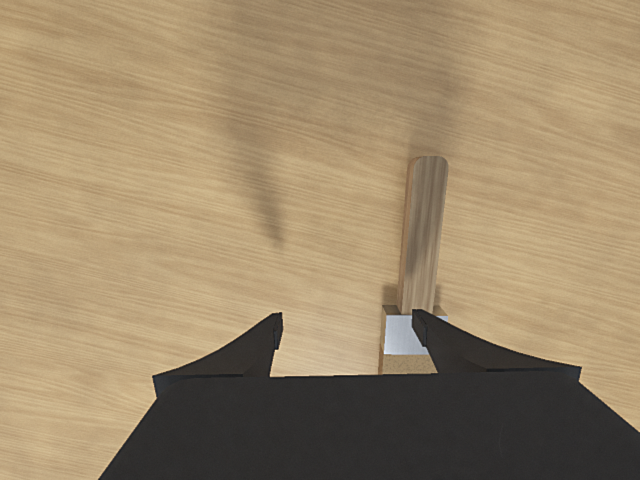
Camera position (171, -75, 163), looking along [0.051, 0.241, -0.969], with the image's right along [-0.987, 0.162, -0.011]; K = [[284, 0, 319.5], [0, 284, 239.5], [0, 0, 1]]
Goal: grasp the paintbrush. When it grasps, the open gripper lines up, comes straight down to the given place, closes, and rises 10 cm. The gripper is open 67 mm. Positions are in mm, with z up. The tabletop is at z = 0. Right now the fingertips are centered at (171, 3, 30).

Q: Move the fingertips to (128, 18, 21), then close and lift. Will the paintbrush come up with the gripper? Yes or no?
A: No

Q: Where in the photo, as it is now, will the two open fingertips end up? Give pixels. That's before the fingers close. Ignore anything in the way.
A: (365, 327) and (487, 324)

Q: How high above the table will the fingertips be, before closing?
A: 21 mm
